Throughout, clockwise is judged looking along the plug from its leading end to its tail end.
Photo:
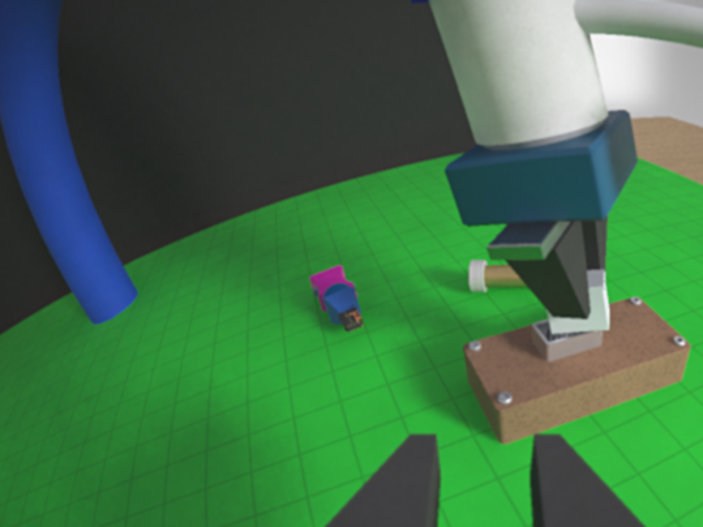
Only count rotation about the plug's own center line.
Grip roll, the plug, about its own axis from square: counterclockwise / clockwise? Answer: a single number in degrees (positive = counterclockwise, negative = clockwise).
-14
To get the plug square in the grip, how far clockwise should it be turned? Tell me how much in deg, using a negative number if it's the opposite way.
-14
